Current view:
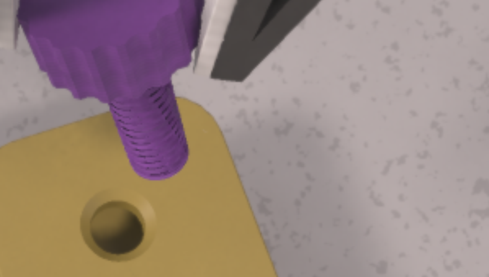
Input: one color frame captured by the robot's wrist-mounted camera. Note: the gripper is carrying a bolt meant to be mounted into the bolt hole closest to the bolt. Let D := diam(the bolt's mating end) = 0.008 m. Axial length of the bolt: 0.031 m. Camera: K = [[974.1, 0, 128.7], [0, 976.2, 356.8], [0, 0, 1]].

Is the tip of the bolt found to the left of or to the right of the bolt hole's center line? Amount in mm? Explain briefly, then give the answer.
Tip at (159, 156), bolt hole at (118, 224)
Gap along the axis ≈ 28.2 mm
Pushed straight in, it lands at (140, 220)
Its miss has a component of 20.1 px right
Scale that way ≈ 6.35 px/mm
Offset = 20.1 / 6.35 = 3.2 mm
So: 3.2 mm right

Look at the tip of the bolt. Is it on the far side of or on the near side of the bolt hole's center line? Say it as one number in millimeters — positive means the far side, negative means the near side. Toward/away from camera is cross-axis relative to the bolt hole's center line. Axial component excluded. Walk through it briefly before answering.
Tip at (159, 156), bolt hole at (118, 224)
Gap along the axis ≈ 28.2 mm
Pushed straight in, it lands at (140, 220)
Its miss has a component of 9.0 px to the far side
Scale that way ≈ 6.12 px/mm
Offset = 9.0 / 6.12 = 1.5 mm
So: 1.5

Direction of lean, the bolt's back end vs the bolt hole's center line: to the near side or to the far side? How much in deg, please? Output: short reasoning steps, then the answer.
Tip at (159, 156)
20 mm back along its center line: (125, 49)
If it were straight, that would be at (179, 89)
The difference has a component of 30.8 px to the far side
At about 8.51 px/mm, that's 30.8 / 8.51 = 3.6 mm
Its back end leans asin(3.6 / 20) = 10° that way, so its tip points to the near side
So: 10° to the far side

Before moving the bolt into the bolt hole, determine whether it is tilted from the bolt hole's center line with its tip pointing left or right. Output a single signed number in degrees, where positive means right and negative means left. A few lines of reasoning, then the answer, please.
Tip at (159, 156)
20 mm back along its center line: (125, 49)
If it were straight, that would be at (179, 89)
The difference has a component of 62.6 px left
At about 9.1 px/mm, that's 62.6 / 9.1 = 6.9 mm
Its back end leans asin(6.9 / 20) = 20° that way, so its tip points right
So: 20
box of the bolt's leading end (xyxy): [130, 131, 188, 181]
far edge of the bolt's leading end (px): (167, 132)
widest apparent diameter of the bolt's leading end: 59 px
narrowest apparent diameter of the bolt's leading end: 48 px
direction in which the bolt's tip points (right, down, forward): [0.22, 0.41, 0.89]
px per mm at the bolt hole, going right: 6.4
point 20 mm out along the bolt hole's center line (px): (128, 181)
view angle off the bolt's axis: 37°
